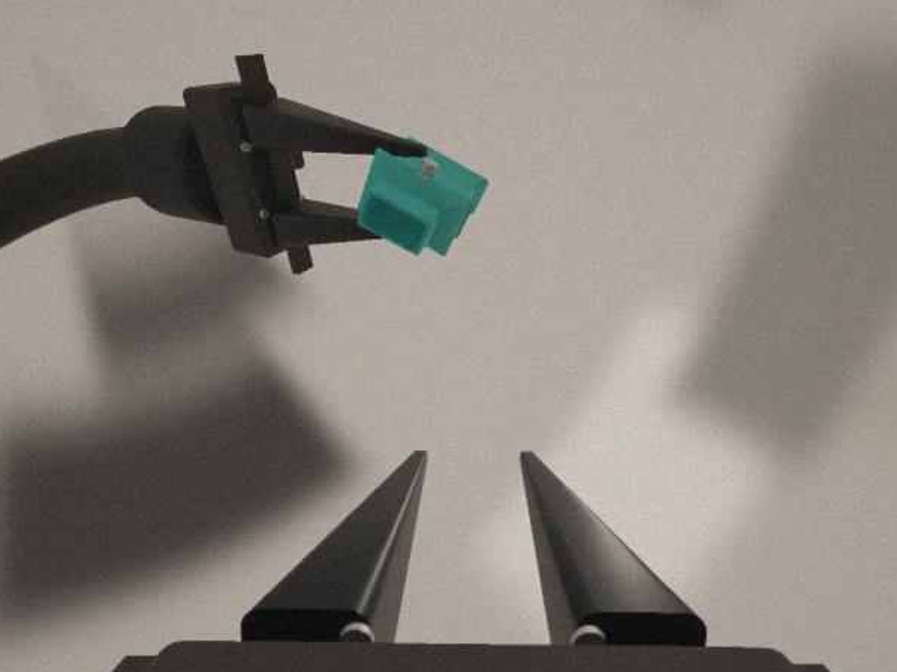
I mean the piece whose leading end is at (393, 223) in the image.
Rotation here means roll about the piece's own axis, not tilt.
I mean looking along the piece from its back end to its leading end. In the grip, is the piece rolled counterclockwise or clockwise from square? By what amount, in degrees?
27.5° counterclockwise
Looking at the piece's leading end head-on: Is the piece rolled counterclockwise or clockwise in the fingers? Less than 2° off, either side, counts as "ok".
Clockwise
